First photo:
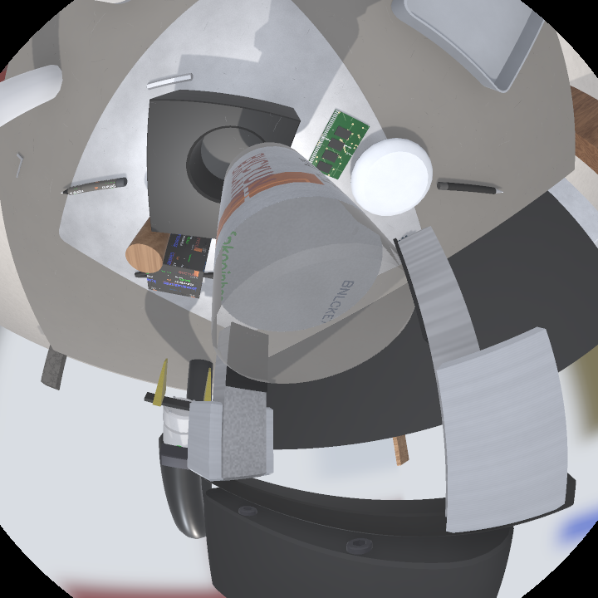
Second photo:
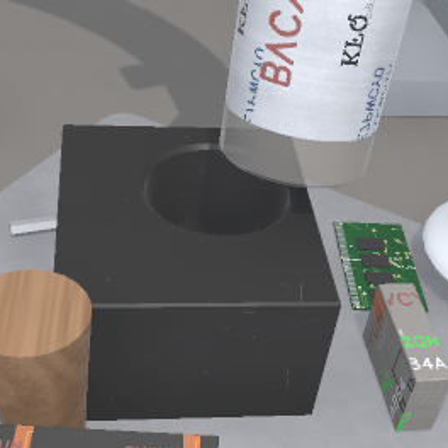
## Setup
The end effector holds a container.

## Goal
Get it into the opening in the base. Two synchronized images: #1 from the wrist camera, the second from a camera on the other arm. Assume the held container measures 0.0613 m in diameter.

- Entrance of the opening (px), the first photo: (229, 167)
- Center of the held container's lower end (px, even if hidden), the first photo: (267, 183)
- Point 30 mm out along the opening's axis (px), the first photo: (222, 186)
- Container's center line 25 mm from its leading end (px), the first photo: (272, 196)
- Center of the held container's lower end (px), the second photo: (291, 158)
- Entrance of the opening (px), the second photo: (218, 186)
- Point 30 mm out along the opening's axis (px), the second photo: (223, 120)
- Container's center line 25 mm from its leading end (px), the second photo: (304, 96)
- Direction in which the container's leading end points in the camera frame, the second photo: [-0.14, 0.76, 0.63]
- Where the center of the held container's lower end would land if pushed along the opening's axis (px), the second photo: (286, 187)
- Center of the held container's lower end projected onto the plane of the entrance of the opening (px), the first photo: (268, 175)
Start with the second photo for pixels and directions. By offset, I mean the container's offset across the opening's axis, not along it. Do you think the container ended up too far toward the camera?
No
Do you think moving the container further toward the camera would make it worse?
No
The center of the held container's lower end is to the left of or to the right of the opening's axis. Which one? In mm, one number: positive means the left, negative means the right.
-29.2
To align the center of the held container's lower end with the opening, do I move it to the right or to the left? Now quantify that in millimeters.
29.2 mm left
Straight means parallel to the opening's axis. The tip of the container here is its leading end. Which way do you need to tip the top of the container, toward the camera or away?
toward
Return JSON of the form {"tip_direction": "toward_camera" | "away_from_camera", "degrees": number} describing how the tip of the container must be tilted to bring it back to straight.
{"tip_direction": "away_from_camera", "degrees": 11}
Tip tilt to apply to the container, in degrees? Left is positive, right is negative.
-3°
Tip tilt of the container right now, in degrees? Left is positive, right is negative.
+3°
